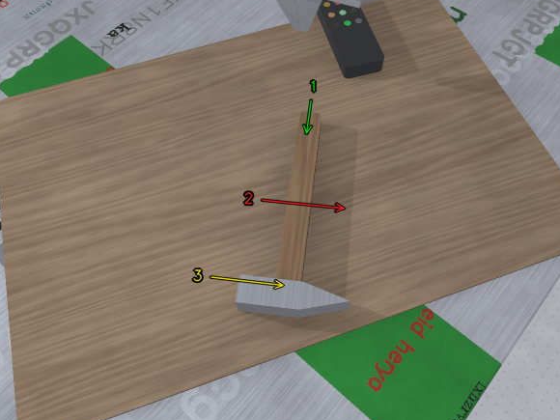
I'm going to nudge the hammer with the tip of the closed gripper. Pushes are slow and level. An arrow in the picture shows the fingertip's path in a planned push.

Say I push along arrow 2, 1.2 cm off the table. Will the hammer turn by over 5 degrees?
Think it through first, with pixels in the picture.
The push goes from (262, 200) to (343, 208).
In the picture, it goes mostly right.
The center of mass is at (285, 284).
The push's line passes above the center of mass.
Pushing right, above the center of mass, turns it clockwise.
Answer: Yes
